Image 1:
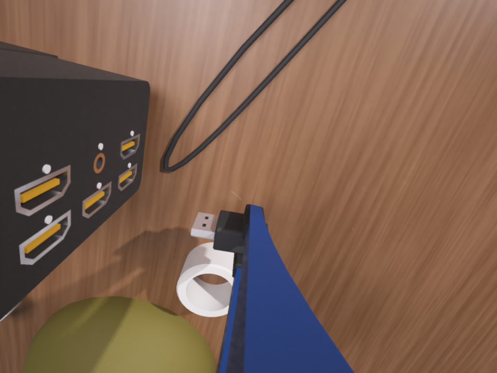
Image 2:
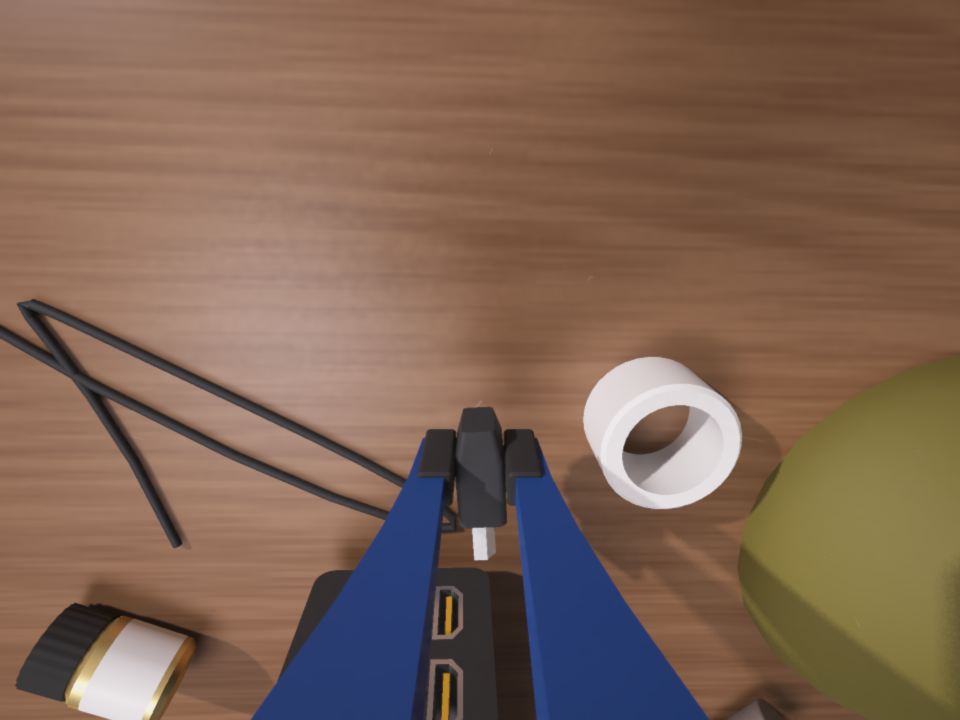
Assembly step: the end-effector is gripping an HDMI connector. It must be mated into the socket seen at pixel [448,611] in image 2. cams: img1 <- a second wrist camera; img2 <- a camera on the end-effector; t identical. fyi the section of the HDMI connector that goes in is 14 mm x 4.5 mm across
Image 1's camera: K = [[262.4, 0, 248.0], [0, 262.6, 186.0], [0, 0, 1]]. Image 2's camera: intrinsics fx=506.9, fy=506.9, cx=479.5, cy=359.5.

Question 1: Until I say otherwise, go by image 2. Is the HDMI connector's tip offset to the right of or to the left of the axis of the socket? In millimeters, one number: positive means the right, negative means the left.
9
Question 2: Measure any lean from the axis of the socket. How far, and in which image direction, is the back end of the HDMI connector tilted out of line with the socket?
3° to the left
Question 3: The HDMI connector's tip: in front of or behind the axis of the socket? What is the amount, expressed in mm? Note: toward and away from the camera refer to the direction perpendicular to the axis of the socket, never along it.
in front, 10 mm
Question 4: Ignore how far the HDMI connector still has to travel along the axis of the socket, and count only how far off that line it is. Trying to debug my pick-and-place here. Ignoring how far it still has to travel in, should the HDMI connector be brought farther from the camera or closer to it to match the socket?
Farther
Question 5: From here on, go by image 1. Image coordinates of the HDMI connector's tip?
(194, 224)
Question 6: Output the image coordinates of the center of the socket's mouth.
(127, 177)
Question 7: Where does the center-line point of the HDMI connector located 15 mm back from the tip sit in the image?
(231, 230)
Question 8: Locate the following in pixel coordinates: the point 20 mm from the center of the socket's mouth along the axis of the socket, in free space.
(176, 188)
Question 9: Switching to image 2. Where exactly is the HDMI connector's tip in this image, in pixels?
(485, 538)
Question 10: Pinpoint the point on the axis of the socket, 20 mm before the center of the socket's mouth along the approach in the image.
(446, 548)
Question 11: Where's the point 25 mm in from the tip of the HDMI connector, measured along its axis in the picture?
(479, 437)
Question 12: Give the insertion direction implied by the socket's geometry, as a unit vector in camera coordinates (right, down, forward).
[0.00, 0.94, 0.34]
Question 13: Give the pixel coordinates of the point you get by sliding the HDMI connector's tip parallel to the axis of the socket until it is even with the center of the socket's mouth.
(484, 643)
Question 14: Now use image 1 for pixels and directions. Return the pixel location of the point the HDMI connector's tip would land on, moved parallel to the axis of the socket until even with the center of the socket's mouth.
(115, 207)
